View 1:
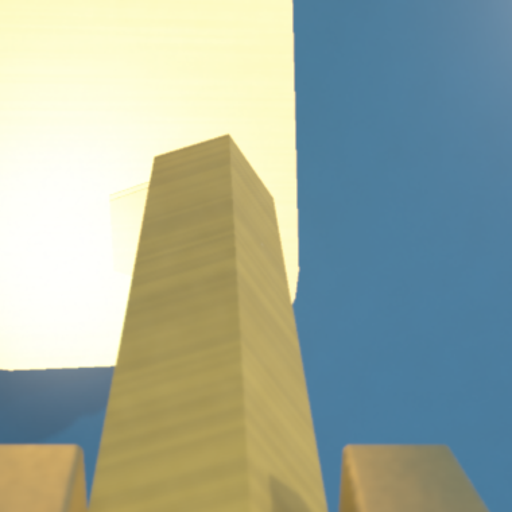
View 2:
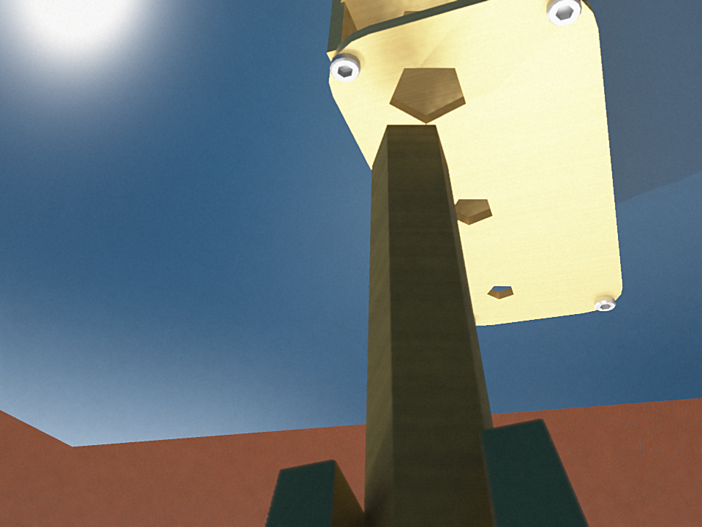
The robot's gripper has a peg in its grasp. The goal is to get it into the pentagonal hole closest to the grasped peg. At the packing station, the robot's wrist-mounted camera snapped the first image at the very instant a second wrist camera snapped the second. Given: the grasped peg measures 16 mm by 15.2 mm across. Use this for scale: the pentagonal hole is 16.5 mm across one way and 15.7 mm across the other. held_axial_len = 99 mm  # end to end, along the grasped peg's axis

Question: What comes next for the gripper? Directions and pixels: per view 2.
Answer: Tilt the peg's rear end 2.5° left and 20.6° to the far side, pivoting on its tip. Move the peg 3.8 mm right and 5.3 mm to the near side. Then push it straight in.
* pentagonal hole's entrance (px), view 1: (162, 232)
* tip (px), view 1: (208, 196)
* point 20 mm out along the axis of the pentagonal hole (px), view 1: (176, 228)
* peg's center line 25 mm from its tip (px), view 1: (207, 262)
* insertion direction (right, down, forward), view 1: [-0.22, -0.20, 0.96]
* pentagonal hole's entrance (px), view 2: (428, 94)
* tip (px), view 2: (410, 155)
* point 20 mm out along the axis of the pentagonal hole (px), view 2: (429, 166)
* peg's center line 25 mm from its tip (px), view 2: (415, 219)
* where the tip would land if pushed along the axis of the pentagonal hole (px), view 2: (410, 113)
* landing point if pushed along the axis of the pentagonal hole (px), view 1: (197, 201)

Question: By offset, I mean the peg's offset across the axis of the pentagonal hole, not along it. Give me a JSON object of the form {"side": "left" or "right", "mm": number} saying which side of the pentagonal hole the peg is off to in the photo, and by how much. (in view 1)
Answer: {"side": "right", "mm": 5.0}

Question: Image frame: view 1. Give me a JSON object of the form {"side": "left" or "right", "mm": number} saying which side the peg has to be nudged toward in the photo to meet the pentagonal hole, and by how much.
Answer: {"side": "left", "mm": 5.0}
